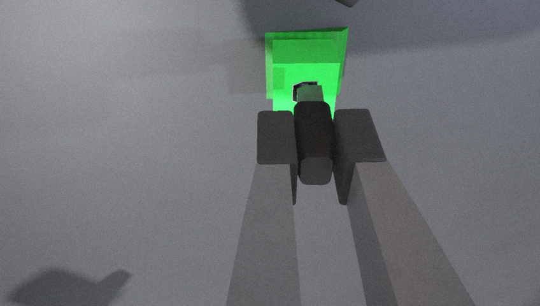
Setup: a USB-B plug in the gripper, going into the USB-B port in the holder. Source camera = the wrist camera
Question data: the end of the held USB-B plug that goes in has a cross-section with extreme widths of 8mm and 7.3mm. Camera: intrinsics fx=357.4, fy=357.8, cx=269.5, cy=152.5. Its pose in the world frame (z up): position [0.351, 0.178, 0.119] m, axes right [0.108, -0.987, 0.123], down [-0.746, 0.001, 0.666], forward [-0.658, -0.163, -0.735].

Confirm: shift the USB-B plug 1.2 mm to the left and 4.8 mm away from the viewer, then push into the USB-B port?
Not yet. Swing the USB-B plug's rear end 2.0 deg away from the viewer, pivoting on its tip. Then make that move, and push it straight in.
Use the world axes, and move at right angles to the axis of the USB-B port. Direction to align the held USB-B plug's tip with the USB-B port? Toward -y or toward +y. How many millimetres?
-y, 0.3 mm
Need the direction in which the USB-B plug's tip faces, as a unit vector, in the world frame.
[-0.01, -0.15, -0.99]
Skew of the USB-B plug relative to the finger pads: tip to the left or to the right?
right
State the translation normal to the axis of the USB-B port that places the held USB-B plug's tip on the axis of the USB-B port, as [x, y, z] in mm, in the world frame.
[-4.9, -0.3, 0.0]
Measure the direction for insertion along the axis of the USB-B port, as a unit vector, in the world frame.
[0.02, -0.12, -0.99]
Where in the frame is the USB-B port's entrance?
(304, 93)
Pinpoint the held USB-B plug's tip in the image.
(308, 96)
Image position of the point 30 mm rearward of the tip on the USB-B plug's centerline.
(315, 161)
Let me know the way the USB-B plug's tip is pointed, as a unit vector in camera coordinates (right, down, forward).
[0.03, -0.65, 0.76]
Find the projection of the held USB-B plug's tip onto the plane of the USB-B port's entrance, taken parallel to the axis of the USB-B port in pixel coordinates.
(306, 80)
